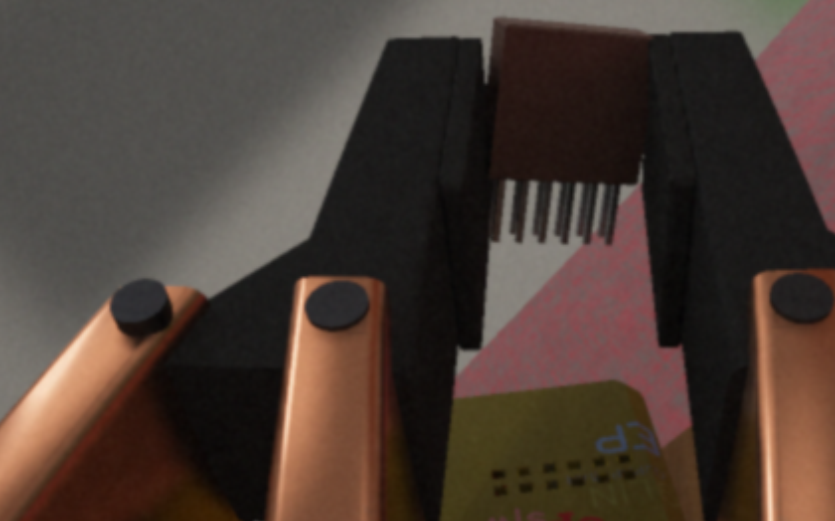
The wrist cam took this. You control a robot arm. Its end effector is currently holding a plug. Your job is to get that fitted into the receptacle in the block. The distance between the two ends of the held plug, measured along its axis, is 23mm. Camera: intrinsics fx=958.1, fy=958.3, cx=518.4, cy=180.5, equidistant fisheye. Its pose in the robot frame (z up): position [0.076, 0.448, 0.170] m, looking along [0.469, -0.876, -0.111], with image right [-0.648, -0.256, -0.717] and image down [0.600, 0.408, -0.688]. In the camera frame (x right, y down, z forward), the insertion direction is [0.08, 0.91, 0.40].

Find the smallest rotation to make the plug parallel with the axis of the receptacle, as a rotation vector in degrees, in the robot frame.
[-8, 8, -7]

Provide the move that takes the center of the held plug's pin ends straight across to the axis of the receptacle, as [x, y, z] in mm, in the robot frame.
[-3.9, 20.4, -3.6]

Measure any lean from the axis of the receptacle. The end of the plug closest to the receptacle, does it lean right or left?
It leans left.

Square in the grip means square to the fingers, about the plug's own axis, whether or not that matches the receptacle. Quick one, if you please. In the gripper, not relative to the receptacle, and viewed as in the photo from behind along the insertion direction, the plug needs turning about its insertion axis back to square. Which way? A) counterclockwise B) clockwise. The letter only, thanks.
B

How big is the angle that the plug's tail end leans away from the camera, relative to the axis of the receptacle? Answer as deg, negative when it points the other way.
8

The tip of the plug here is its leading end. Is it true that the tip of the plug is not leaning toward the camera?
No

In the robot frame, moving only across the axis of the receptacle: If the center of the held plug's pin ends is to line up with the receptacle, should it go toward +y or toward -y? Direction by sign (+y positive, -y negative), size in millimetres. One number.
20.4

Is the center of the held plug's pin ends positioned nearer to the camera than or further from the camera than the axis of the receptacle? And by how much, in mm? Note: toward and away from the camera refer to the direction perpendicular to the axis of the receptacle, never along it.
further, 21.1 mm

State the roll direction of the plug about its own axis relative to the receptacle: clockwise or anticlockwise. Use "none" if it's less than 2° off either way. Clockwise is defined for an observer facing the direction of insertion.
anticlockwise

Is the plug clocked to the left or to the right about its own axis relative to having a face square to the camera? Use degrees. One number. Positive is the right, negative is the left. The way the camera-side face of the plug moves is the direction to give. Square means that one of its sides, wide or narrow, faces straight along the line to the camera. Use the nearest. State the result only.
17

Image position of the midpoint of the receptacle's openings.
(563, 474)

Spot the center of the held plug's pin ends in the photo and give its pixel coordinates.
(549, 238)

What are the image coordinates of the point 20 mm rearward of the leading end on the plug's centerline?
(572, 57)

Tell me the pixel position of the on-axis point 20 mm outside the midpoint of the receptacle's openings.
(551, 303)

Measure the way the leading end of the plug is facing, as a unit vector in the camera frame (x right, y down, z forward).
[-0.11, 0.96, 0.27]

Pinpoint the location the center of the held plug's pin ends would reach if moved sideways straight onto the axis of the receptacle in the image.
(554, 346)

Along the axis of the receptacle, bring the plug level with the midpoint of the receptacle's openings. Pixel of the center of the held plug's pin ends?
(557, 355)

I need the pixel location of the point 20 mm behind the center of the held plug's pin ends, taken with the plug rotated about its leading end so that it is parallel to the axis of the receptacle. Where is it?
(537, 62)

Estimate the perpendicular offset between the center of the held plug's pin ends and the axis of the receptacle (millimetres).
21.1 mm
